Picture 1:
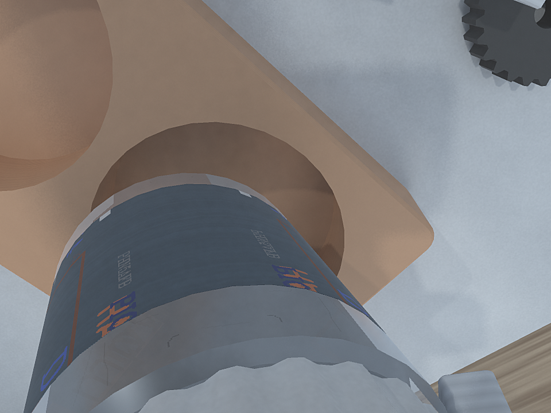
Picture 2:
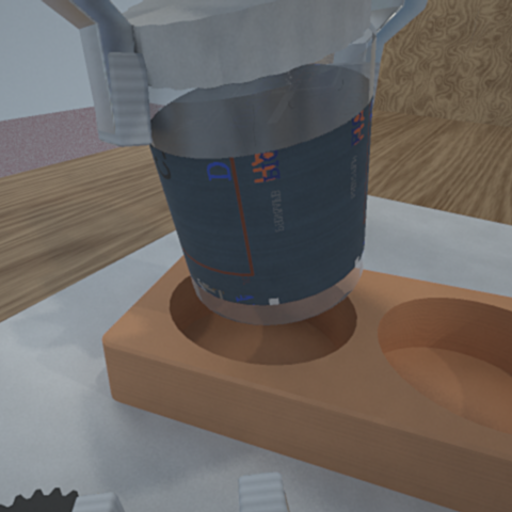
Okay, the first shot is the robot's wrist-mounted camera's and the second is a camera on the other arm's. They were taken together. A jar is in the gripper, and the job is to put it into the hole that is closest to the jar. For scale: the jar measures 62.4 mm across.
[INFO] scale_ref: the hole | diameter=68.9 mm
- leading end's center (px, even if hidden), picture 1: [185, 287]
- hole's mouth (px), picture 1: [217, 246]
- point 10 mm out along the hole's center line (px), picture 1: [214, 265]
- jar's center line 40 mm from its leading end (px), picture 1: [212, 388]
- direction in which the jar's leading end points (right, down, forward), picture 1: [-0.28, -0.33, 0.90]
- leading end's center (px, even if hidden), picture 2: [275, 268]
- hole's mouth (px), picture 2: [262, 303]
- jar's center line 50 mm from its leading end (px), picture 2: [257, 134]
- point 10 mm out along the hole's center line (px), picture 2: [264, 280]
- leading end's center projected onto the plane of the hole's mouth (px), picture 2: [272, 291]
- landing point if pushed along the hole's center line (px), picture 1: [191, 266]
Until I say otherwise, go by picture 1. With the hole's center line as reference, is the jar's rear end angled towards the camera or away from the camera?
towards
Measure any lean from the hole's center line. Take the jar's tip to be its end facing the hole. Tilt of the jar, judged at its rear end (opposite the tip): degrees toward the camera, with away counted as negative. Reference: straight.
8°
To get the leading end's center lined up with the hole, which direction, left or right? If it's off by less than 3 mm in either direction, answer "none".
right
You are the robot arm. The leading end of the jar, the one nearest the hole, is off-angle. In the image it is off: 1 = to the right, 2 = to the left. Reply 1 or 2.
2
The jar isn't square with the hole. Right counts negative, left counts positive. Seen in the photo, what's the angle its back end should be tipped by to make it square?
14°
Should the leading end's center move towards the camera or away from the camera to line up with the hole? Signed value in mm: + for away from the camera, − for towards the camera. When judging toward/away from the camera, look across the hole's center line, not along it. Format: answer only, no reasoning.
-8
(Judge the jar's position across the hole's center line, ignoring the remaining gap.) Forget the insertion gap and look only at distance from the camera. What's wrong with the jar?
Too far from the camera.
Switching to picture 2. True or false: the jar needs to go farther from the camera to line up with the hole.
False
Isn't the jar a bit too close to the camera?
No
